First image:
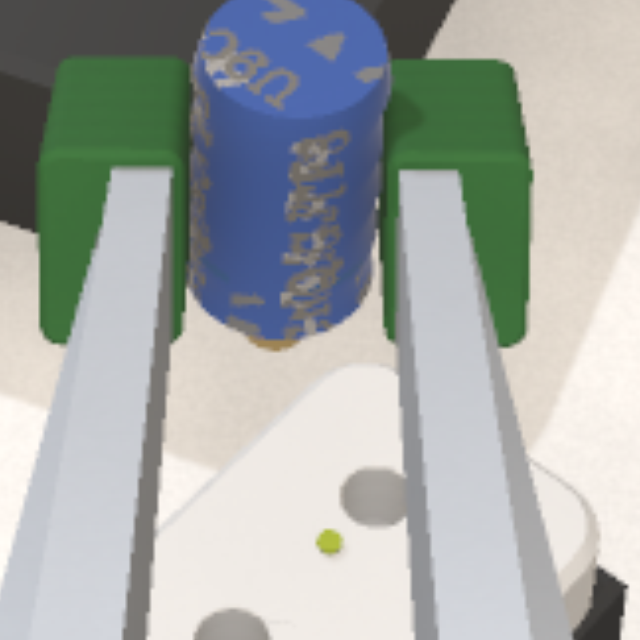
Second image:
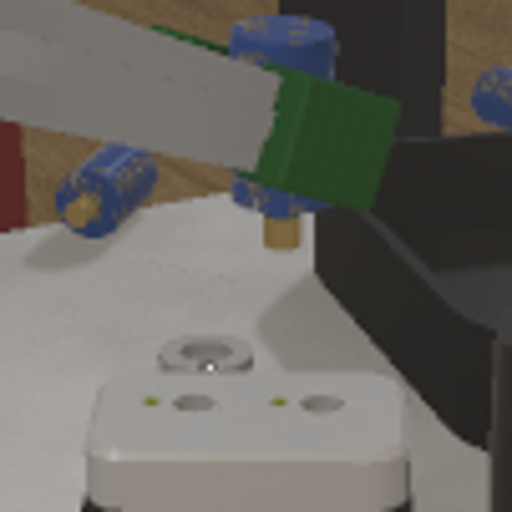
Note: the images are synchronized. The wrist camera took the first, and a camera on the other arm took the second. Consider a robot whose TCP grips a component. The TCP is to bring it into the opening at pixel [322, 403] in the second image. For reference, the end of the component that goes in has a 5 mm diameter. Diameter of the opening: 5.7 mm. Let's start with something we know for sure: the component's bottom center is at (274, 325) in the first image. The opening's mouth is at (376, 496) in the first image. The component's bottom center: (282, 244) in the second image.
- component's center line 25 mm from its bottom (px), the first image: (291, 90)
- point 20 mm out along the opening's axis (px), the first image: (386, 328)
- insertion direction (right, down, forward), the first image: [-0.03, 0.80, 0.60]
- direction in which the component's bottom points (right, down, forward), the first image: [-0.06, 0.79, 0.61]
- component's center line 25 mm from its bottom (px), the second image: (282, 60)
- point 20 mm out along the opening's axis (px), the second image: (321, 263)
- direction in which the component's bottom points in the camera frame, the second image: [-0.05, 0.87, 0.49]
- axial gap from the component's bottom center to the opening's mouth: 20.2 mm
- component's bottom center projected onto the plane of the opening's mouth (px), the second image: (283, 384)
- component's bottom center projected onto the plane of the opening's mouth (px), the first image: (271, 494)

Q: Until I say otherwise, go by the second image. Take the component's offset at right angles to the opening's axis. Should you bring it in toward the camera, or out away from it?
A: In toward the camera

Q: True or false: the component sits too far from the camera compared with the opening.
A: True

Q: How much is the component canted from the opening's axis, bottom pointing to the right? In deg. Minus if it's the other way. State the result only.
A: -1

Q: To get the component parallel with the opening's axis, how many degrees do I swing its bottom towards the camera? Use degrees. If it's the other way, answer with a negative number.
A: 2

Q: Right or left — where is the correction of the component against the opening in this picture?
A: Right

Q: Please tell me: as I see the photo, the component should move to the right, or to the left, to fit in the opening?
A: To the right
